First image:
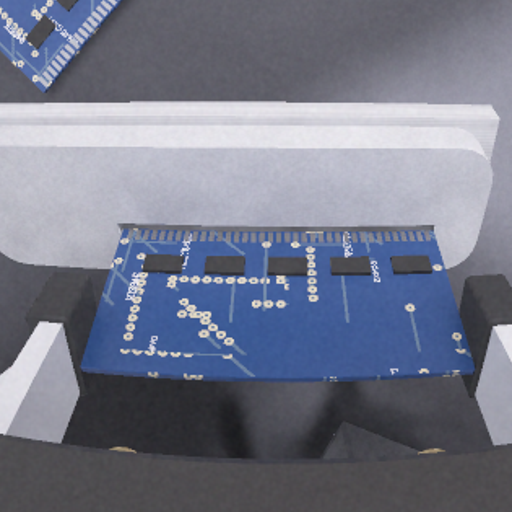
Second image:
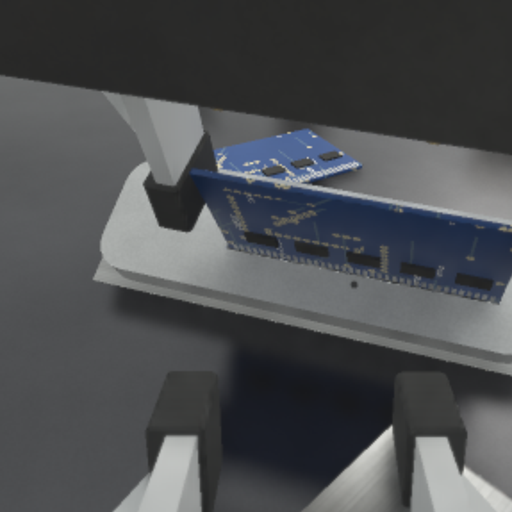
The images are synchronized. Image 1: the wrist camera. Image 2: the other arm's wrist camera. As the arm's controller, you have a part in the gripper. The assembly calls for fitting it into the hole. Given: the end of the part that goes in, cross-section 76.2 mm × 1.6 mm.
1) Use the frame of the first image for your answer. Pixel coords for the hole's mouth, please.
(276, 231)
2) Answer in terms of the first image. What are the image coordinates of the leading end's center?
(278, 233)
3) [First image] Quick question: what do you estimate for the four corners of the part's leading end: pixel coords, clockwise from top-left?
(129, 228), (426, 230), (425, 235), (130, 233)
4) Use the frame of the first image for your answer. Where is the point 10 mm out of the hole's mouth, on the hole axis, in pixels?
(276, 260)
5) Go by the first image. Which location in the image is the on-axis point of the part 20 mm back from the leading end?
(278, 294)
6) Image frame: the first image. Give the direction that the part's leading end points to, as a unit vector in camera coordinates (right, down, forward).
[0.00, -0.52, 0.85]
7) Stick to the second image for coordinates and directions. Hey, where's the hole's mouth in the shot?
(357, 270)
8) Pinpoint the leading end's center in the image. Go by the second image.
(358, 271)
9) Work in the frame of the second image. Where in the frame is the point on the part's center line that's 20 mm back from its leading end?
(355, 241)
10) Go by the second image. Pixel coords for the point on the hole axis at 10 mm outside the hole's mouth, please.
(356, 256)
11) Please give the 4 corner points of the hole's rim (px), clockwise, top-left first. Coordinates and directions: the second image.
(230, 239), (499, 293), (498, 304), (227, 248)
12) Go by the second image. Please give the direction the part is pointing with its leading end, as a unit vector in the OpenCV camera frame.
[0.11, 0.45, 0.88]
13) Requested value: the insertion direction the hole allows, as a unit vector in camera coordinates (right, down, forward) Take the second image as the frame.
[0.11, 0.45, 0.89]
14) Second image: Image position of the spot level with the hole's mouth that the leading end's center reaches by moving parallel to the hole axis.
(358, 272)
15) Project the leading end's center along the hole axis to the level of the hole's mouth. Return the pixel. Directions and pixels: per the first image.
(278, 233)
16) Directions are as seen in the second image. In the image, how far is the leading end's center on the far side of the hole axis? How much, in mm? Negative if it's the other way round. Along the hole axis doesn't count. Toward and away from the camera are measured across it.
-0.6
